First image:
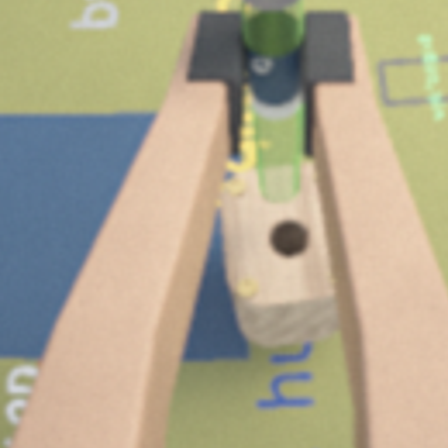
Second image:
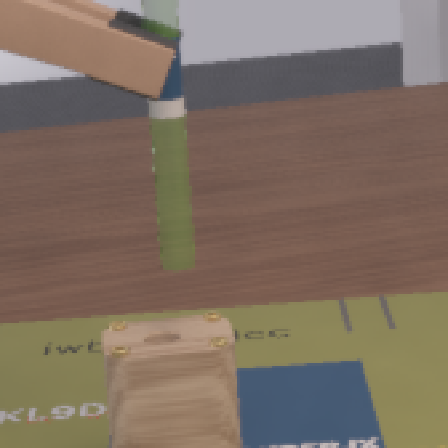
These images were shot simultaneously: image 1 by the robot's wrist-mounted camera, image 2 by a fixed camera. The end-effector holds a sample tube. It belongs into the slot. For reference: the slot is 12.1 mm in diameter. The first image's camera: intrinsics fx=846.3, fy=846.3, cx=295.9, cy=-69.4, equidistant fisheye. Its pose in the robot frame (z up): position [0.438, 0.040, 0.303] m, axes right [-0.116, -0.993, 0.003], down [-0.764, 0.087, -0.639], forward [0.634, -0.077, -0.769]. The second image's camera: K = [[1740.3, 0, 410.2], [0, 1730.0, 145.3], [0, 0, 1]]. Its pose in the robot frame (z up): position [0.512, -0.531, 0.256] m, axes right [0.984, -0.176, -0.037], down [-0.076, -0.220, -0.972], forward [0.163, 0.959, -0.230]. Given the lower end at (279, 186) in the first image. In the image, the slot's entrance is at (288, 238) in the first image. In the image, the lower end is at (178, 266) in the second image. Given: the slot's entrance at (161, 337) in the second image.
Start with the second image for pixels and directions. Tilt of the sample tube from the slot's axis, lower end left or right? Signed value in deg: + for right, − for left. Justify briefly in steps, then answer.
Lower end at (178, 266)
50 mm back along its center line: (167, 121)
If it were straight, that would be at (168, 121)
The difference has a component of 0.2 px left
At about 3.07 px/mm, that's 0.2 / 3.07 = 0.1 mm
Its upper end leans asin(0.1 / 50) = 0° that way
Final answer: 0

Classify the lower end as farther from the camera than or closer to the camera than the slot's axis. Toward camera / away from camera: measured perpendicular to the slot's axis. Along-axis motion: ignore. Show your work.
The second image: lower end at (178, 266), slot at (161, 337)
The first image: lower end at (279, 186), slot at (288, 238)
Let g be the gap along the axis, d the offset away from the second image's camera, and s the offset to the right in the second image
s ≈ 7.3 mm
In the second image it looks 23.2 mm out along the axis: 0.95 g + 0.33 d = 23.2
In the first image it looks -2.4 mm across the axis (right is positive): -1.0 d - 0.08 s = -2.4
Solving: g = 23.8 mm, d = 1.8 mm
Final answer: farther

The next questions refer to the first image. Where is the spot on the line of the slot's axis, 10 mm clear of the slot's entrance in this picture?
(288, 227)

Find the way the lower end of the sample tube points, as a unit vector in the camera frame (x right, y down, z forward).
[0.00, 0.64, 0.77]

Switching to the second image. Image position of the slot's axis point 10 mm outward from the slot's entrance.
(159, 309)

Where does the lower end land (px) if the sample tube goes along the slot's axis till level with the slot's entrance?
(183, 333)

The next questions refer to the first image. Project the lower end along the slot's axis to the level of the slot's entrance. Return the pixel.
(280, 216)
